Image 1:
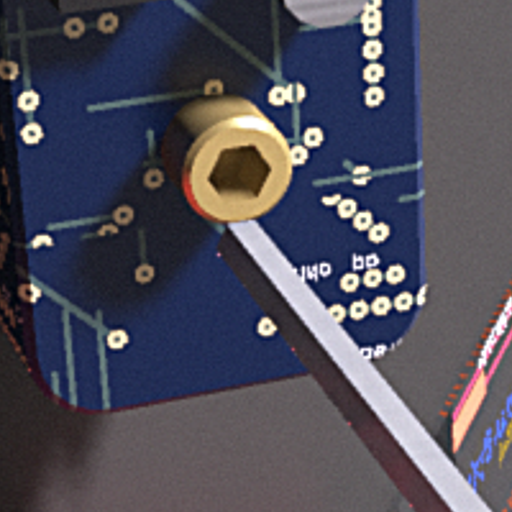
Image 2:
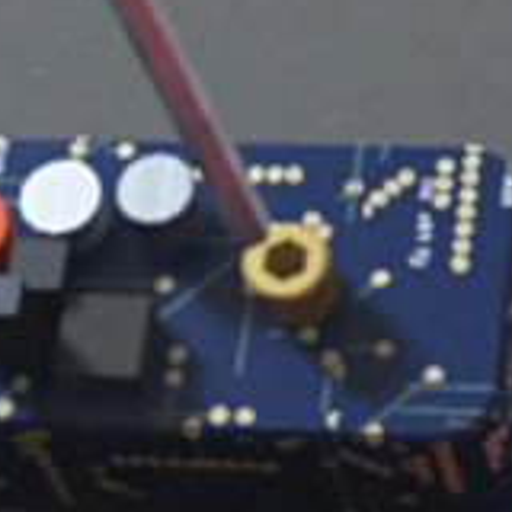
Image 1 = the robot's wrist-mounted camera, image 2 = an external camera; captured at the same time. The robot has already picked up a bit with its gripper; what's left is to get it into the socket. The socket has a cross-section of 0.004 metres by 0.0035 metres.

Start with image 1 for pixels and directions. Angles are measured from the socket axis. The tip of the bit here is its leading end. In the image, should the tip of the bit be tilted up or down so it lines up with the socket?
up
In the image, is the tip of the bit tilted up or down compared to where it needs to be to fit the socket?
down
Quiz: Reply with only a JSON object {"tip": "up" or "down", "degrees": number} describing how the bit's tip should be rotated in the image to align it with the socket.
{"tip": "up", "degrees": 2.1}
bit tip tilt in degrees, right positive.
2.1
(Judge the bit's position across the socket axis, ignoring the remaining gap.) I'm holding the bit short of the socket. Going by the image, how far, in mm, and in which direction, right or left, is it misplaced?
3 mm, left
